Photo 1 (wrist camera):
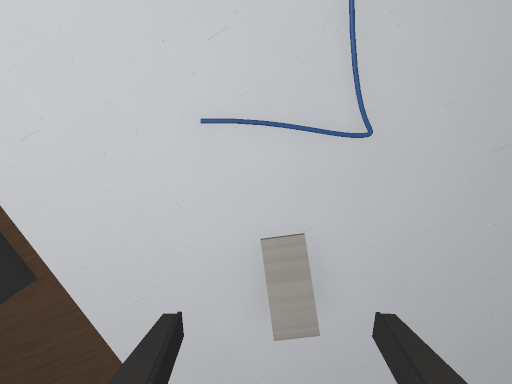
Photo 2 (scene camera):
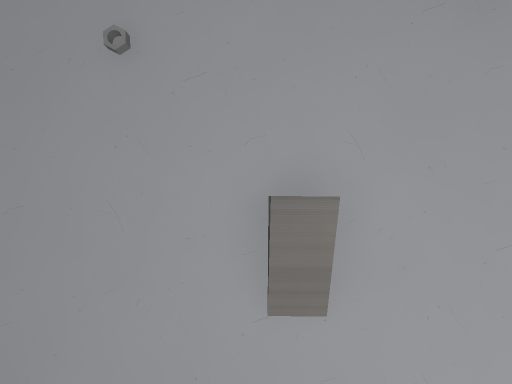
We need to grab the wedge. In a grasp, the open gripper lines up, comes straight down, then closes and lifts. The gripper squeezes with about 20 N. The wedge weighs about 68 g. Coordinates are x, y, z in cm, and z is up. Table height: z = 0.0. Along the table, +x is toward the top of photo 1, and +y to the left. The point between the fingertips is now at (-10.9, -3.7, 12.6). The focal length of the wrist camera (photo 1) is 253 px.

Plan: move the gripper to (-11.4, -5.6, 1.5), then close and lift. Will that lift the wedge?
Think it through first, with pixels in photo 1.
Open fingertips: (239, 234) and (339, 234)
Their height above the table: 1.5 cm
Way in: clear.
Between the pads: nothing. They close 1.1 cm short of it.
Answer: No

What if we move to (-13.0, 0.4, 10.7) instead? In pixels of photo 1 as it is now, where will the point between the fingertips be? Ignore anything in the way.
(203, 328)

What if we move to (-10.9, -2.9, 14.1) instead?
(261, 351)
